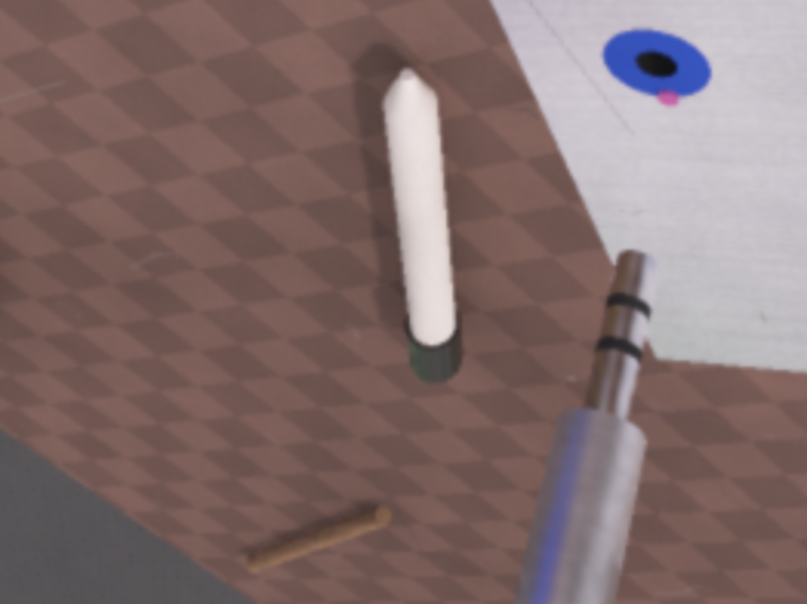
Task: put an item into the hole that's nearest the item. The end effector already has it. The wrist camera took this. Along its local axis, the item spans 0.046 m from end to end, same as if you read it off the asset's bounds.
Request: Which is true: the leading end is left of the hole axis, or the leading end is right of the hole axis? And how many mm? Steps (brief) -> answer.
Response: Leading end at (639,256), hole at (656,64)
Gap along the axis ≈ 18.8 mm
Pushed straight in, it lands at (678,60)
Its miss has a component of 20.7 px right
Scale that way ≈ 11.33 px/mm
Offset = 20.7 / 11.33 = 1.8 mm
So: 1.8 mm right
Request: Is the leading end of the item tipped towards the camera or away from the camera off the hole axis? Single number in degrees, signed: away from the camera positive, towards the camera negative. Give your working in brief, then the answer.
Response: Leading end at (639,256)
20 mm back along its center line: (582,515)
If it were straight, that would be at (588,517)
The difference has a component of 0.4 px away from the camera
At about 5.53 px/mm, that's 0.4 / 5.53 = 0.1 mm
Its tail end leans asin(0.1 / 20) = 0° that way
So: 0
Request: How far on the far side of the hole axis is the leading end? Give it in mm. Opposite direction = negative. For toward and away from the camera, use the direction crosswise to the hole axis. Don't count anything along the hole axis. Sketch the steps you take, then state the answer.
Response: Leading end at (639,256), hole at (656,64)
Gap along the axis ≈ 18.8 mm
Pushed straight in, it lands at (678,60)
Its miss has a component of 8.6 px towards the camera
Scale that way ≈ 6.54 px/mm
Offset = 8.6 / 6.54 = 1.3 mm
So: -1.3
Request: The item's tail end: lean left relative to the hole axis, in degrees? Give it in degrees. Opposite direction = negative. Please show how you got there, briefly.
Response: Leading end at (639,256)
20 mm back along its center line: (582,515)
If it were straight, that would be at (588,517)
The difference has a component of 5.5 px left
At about 14.34 px/mm, that's 5.5 / 14.34 = 0.4 mm
Its tail end leans asin(0.4 / 20) = 1° that way, so its leading end points right
So: 1
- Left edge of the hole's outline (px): (635,58)
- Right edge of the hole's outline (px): (678,69)
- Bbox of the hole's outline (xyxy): [635, 50, 678, 77]
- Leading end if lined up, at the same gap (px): (615,258)
